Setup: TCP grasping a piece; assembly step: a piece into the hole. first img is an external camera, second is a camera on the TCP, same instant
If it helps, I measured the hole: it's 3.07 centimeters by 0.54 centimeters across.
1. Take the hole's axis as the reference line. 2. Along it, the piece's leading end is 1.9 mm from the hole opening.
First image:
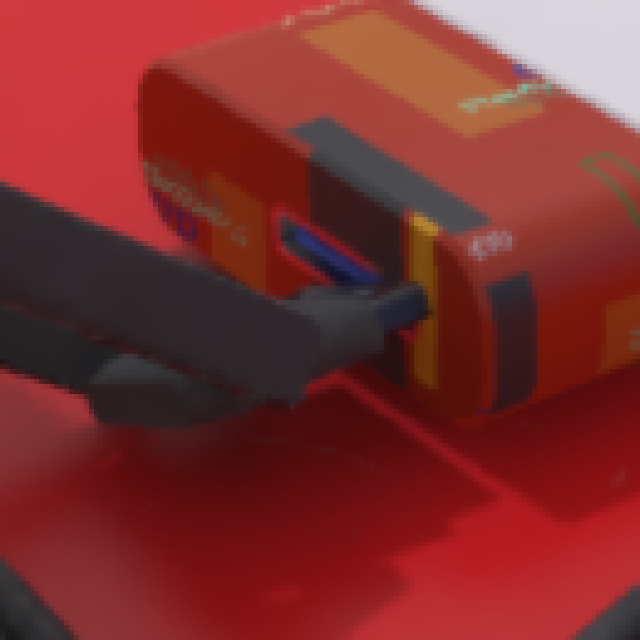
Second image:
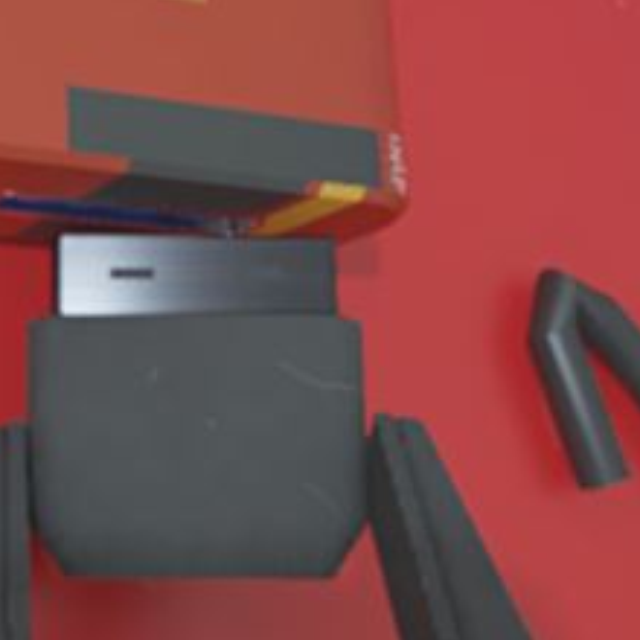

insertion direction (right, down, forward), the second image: [-0.02, -0.97, 0.24]
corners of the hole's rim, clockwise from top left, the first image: x=276, y=209, x=414, y=299, x=415, y=335, x=278, y=245
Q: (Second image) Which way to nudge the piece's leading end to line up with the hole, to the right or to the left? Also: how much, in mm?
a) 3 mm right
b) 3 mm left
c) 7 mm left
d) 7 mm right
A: c
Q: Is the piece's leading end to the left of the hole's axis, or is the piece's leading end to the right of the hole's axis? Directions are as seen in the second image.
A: right
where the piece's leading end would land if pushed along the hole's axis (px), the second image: x=190, y=222
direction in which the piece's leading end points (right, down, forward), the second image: [0.01, -0.98, 0.18]
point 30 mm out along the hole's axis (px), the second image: x=137, y=503
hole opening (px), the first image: x=344, y=271
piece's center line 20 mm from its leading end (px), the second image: x=195, y=427
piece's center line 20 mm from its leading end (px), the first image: x=240, y=358
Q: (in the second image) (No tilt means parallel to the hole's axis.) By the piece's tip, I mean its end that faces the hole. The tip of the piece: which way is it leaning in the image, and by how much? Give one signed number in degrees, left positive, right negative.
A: -2°
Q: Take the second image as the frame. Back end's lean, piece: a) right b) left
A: b
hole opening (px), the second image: x=124, y=215
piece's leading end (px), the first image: x=369, y=301
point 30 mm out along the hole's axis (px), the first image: x=147, y=342
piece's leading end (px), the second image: x=191, y=239
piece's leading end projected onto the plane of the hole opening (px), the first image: x=381, y=296
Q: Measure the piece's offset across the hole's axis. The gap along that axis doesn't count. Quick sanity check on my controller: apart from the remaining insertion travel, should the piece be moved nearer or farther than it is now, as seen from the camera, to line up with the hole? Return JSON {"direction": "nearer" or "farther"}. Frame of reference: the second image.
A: {"direction": "nearer"}
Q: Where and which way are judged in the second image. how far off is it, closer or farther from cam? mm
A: farther, 4 mm
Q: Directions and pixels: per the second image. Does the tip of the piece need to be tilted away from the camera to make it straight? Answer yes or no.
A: yes
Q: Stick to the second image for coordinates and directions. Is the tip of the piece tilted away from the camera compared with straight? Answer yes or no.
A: no
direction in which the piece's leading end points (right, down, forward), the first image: [0.73, -0.37, 0.57]
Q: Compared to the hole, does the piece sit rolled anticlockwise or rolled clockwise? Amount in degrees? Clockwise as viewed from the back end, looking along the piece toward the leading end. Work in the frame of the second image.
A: 26° anticlockwise
